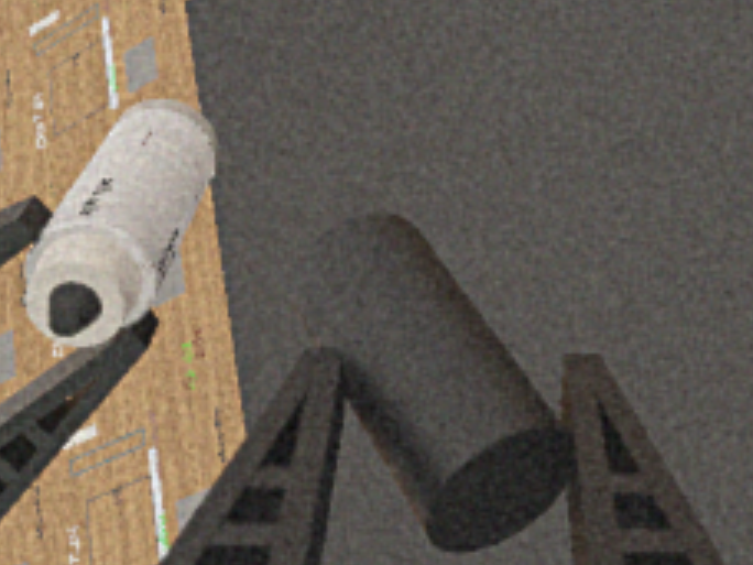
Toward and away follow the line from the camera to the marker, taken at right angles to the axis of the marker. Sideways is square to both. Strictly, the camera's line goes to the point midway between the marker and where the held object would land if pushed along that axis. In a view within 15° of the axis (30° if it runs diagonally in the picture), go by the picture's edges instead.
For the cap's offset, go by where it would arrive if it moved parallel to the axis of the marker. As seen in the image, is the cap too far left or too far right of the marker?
Too far right

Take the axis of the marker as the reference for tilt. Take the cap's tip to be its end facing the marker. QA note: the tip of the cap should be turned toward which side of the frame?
Right

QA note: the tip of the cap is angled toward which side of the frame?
Left

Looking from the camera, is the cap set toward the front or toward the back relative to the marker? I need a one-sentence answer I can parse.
It is set toward the front.

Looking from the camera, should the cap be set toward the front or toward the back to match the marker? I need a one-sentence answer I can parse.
It should be set toward the back.

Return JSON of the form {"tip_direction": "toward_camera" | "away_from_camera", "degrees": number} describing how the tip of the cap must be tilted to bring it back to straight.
{"tip_direction": "away_from_camera", "degrees": 3}

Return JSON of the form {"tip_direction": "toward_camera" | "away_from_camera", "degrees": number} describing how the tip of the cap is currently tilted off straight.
{"tip_direction": "toward_camera", "degrees": 3}
